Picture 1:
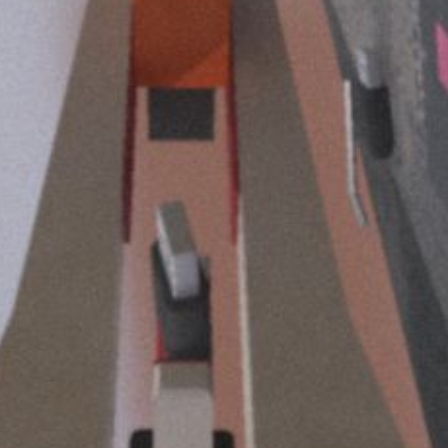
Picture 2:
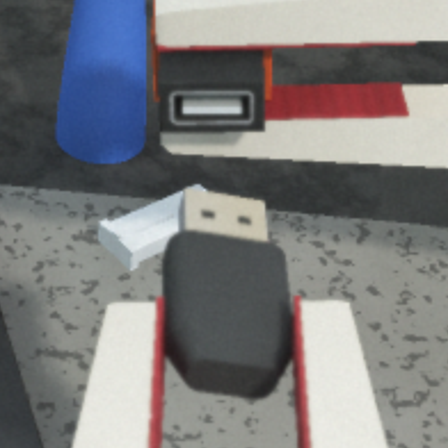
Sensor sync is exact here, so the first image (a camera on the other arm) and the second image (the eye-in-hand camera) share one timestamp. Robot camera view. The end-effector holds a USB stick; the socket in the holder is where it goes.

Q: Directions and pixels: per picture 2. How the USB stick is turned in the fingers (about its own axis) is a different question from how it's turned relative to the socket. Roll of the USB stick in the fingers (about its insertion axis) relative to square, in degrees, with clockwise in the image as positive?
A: 14°
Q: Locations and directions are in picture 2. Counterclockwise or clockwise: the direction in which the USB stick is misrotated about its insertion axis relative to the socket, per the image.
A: clockwise
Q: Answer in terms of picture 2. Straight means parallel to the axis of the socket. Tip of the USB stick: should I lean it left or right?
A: Right.
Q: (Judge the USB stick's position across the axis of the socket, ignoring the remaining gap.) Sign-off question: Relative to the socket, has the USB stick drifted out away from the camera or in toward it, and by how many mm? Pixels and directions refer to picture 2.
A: In toward the camera, 1 mm
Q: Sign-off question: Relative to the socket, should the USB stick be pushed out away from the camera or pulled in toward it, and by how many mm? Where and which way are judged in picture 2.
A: Out away from the camera, 1 mm
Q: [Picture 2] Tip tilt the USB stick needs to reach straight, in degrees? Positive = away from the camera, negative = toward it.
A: +2°
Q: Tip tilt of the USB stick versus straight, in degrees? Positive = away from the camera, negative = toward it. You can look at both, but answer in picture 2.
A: -2°
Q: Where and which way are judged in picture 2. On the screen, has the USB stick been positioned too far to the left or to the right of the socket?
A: It has been positioned too far to the right.
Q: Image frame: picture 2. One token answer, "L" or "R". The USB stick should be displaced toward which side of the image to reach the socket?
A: L
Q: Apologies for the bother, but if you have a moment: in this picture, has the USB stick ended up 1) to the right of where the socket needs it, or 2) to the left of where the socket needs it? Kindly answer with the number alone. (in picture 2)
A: 1
